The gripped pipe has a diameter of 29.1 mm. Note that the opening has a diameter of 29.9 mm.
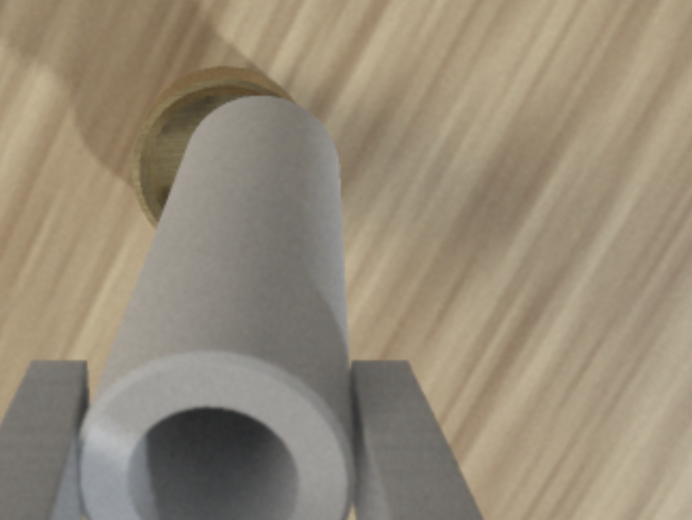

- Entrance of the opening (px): (225, 171)
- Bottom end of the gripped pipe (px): (261, 172)
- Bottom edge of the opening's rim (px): (225, 244)
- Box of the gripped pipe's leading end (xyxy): [183, 95, 339, 245]
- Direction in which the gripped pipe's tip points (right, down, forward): [0.08, -0.35, 0.93]
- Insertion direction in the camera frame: [0.00, -0.26, 0.96]
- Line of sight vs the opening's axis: 12°
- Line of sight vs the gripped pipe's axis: 17°

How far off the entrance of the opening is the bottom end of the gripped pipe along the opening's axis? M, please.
Unclear when looking along the axis: about 0.000 to 0.016 m. A look from the side would settle it.
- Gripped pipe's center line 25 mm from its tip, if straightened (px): (266, 203)
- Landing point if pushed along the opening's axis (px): (258, 158)

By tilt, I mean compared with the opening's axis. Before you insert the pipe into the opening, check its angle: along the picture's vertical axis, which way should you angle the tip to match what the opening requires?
Down

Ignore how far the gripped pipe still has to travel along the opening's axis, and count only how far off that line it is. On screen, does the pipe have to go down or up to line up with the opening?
Down

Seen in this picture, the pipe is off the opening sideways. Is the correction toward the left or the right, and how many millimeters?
Toward the left, 7 mm
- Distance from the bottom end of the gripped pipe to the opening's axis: 0.007 m
